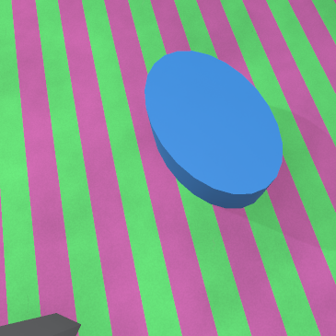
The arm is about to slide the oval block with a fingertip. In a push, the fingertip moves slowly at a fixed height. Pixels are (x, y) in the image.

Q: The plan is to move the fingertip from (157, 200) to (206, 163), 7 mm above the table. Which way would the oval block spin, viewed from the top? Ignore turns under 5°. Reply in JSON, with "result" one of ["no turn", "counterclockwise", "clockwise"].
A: {"result": "counterclockwise"}

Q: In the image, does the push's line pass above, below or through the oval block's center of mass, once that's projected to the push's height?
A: Below it

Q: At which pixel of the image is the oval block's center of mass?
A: (209, 129)
